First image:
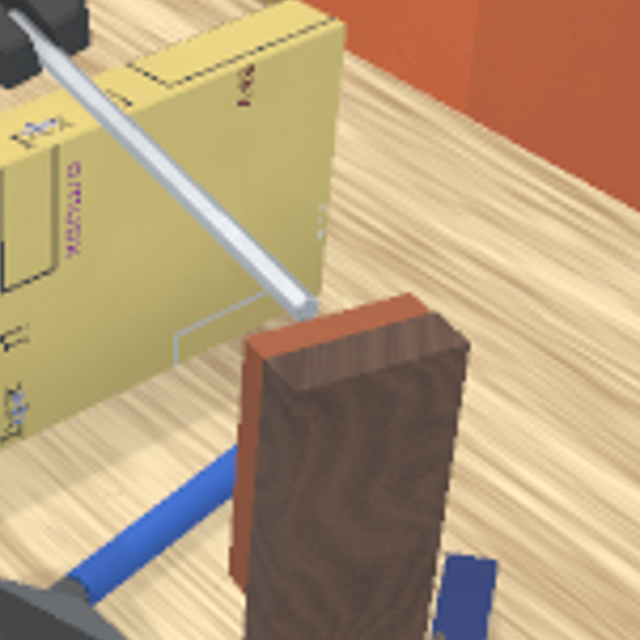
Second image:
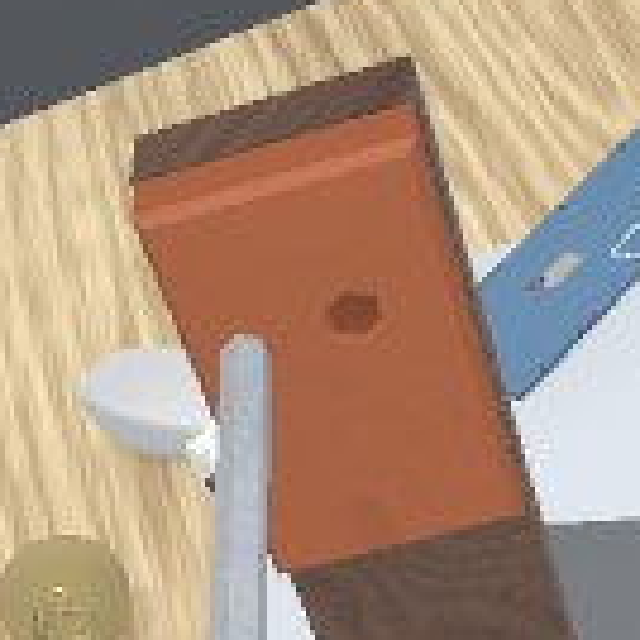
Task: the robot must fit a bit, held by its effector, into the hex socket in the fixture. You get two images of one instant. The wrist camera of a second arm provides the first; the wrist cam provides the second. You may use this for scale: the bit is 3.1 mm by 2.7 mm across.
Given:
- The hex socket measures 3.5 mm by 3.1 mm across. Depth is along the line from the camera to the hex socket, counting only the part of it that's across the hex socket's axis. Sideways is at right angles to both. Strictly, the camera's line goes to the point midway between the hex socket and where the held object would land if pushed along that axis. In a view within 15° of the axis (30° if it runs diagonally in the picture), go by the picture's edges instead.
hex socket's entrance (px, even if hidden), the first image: [296, 405]
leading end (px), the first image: [308, 311]
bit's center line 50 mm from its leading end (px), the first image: [100, 106]
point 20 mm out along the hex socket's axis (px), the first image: [203, 307]
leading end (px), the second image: [245, 353]
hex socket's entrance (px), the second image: [355, 317]
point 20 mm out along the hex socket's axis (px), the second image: [363, 503]
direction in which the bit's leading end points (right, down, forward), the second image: [0.00, -0.72, 0.69]
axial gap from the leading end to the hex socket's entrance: 8.4 mm
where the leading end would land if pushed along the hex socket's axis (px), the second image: [247, 280]
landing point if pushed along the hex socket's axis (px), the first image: [350, 352]

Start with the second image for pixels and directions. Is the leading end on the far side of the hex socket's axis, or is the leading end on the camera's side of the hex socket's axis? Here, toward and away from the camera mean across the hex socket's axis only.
camera's side

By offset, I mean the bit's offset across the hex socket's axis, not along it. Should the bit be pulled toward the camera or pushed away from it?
pushed

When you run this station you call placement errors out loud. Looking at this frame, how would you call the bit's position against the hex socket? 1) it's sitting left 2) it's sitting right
1

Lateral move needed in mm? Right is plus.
7.1 mm
